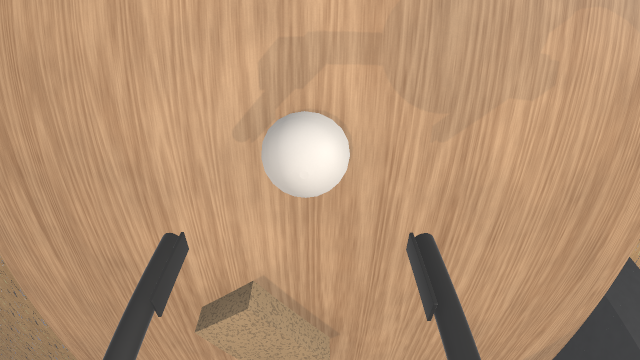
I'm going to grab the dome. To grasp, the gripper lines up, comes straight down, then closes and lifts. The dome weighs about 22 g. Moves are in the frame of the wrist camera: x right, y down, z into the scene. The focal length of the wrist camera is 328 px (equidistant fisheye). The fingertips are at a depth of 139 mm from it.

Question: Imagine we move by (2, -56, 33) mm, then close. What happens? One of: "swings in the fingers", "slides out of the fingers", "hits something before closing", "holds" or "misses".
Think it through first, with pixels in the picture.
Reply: Open fingertips: (213, 127) and (395, 125)
Their height above the table: 12 mm
Way in: clear.
The fingers overlap it by 8 mm from their tips.
They meet a corner or a slope.
That's too steep for friction to hold.
Answer: slides out of the fingers

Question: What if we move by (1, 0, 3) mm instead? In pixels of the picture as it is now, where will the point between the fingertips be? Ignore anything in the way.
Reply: (297, 242)

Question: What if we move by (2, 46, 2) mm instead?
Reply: (300, 336)

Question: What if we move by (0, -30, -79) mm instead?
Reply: (261, 163)

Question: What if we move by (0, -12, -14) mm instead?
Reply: (291, 218)
